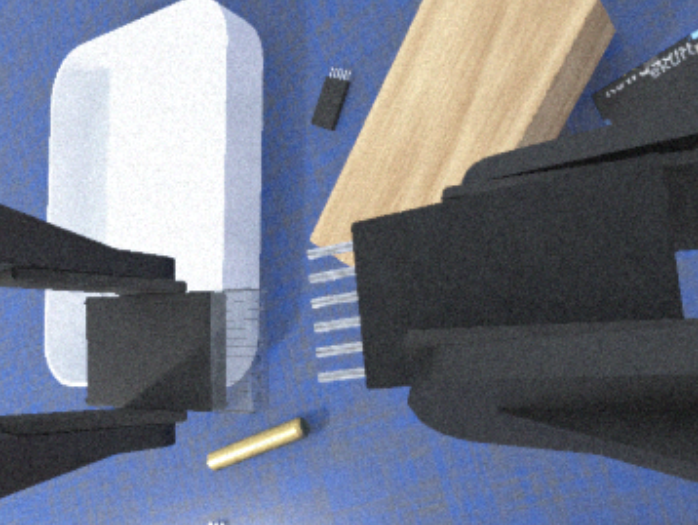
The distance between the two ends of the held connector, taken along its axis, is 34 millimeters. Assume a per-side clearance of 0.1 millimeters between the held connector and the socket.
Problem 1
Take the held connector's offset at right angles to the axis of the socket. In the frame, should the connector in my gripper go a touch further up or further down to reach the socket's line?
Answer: down

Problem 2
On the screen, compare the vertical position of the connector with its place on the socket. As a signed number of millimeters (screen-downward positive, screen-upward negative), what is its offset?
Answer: -4.0 mm

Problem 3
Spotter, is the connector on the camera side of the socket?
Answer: Yes

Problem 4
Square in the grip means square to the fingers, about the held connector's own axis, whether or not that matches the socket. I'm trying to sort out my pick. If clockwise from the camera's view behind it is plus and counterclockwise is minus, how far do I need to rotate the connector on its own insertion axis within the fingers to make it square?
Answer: 32°

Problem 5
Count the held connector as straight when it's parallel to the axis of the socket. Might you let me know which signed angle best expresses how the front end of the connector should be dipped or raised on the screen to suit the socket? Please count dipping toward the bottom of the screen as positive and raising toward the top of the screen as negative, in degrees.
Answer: -7°

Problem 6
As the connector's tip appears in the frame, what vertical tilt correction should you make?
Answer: Tip tilted up
